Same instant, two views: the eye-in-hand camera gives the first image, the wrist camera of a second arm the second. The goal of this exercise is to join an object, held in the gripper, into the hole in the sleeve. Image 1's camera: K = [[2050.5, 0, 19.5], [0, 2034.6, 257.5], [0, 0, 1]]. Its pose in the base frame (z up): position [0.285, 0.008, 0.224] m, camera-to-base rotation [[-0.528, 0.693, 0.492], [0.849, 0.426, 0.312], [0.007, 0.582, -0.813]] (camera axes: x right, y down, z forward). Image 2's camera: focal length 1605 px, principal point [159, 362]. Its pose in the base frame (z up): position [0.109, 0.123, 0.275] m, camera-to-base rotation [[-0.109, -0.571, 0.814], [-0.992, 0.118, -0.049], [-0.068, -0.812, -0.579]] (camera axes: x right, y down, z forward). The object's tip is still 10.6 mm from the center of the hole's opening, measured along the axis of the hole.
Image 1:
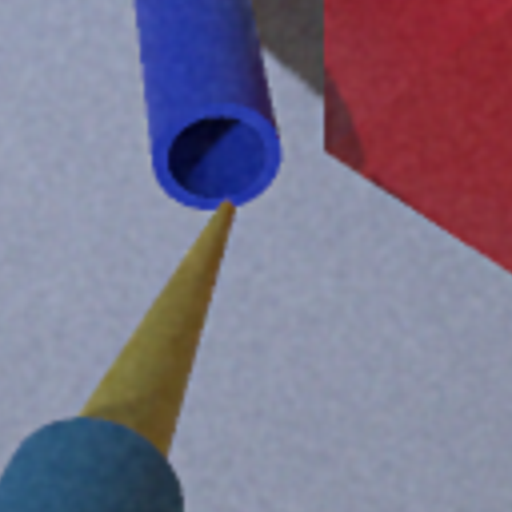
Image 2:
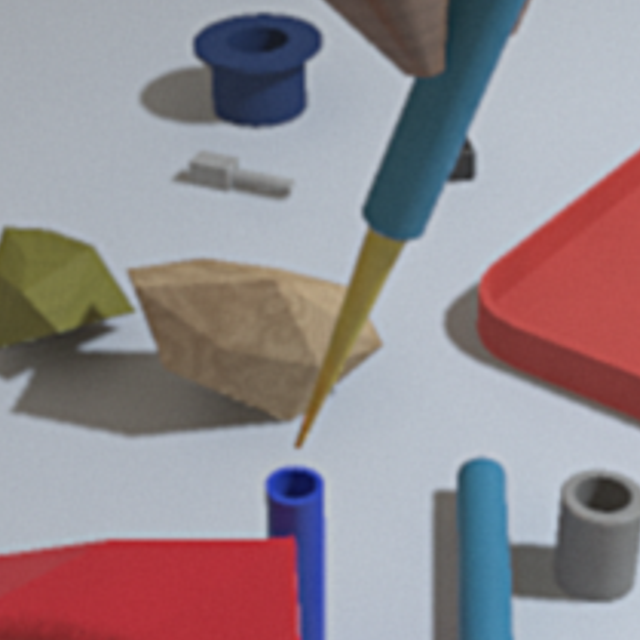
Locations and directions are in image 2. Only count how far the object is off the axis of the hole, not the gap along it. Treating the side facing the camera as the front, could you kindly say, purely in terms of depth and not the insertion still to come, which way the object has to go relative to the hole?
Toward the back

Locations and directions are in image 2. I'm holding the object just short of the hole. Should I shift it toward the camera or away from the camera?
I should shift it away from the camera.

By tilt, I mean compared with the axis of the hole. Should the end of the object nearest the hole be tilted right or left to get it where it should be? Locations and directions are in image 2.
right

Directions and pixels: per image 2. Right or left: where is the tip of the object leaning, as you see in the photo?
left

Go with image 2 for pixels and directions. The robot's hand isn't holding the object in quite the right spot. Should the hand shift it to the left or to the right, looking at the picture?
It should shift it to the left.

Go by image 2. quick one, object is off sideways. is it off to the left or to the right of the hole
to the right
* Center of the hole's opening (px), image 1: [216, 157]
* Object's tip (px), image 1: [227, 209]
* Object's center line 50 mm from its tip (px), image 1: [111, 460]
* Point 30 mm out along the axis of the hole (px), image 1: [246, 347]
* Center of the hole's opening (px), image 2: [294, 484]
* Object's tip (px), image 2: [297, 447]
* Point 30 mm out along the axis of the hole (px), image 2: [291, 368]
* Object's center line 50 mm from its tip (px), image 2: [382, 246]
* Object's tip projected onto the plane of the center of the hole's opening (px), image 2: [298, 487]
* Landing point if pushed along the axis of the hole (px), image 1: [217, 147]

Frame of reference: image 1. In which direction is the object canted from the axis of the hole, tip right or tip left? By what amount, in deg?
Right, 12 degrees

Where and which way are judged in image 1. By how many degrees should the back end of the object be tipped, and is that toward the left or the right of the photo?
12°, toward the right.
